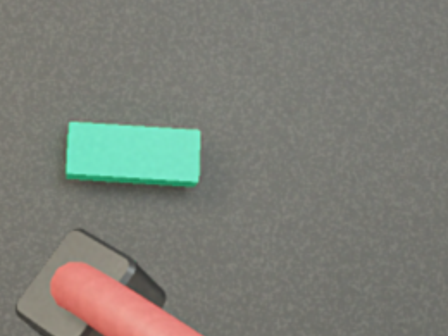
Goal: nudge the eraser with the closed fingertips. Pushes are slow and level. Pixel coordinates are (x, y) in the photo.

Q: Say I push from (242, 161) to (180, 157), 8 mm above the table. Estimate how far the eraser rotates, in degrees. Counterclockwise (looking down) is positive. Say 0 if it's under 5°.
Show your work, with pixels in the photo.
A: In the photo, it goes mostly left.
The center of mass is at (132, 154).
The push's line passes through the center of mass.
Pushing left, through the center of mass, slides it with almost no turn.
Answer: 0
